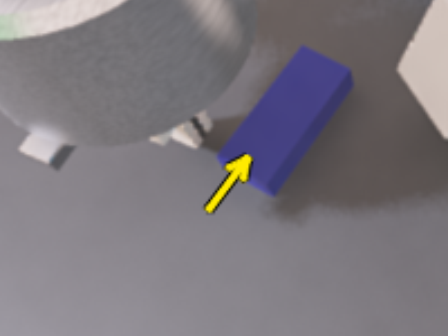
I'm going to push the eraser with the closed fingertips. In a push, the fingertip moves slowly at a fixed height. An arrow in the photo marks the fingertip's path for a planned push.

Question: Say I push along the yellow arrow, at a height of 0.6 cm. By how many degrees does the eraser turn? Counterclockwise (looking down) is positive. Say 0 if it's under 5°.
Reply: 0
